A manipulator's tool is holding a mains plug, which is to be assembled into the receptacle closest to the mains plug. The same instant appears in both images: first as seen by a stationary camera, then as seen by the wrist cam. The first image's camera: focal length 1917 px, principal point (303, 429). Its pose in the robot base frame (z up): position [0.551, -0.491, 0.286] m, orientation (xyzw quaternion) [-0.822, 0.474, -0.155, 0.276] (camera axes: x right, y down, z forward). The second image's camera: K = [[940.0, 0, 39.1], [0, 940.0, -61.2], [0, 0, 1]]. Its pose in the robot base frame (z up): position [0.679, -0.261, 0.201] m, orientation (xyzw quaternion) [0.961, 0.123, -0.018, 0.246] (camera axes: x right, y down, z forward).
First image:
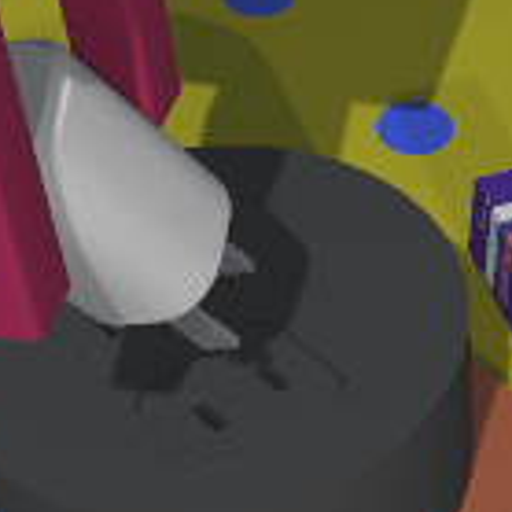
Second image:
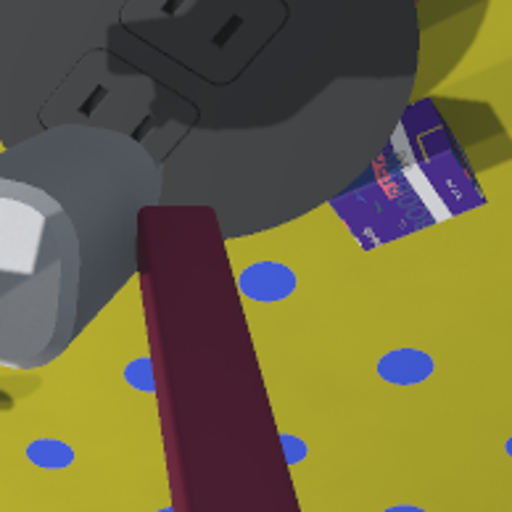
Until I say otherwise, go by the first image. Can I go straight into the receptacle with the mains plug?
No. Swing the mains plug's back end 28 degrees right and 13 degrees farther from the camera, pivoting on its tip. Turn it 34 degrees clockwise, as seen from its back end. Move the mains plug 0.6 mm left. Then guide it straight in.
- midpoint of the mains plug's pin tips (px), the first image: (231, 307)
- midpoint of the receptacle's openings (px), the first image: (240, 393)
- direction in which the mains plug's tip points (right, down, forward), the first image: [0.51, 0.37, 0.78]
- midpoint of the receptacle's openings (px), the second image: (118, 116)
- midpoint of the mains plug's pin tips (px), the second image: (127, 171)
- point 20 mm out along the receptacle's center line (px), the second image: (124, 173)
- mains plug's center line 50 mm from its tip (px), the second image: (20, 251)
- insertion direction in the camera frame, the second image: [0.03, -0.38, 0.93]
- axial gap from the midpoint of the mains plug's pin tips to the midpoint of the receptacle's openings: 18.9 mm
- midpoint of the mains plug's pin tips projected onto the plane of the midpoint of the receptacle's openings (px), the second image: (121, 117)
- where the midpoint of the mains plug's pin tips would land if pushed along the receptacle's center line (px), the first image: (244, 391)
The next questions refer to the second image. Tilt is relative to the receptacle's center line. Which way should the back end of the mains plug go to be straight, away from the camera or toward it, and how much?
Away from the camera, 24 degrees.
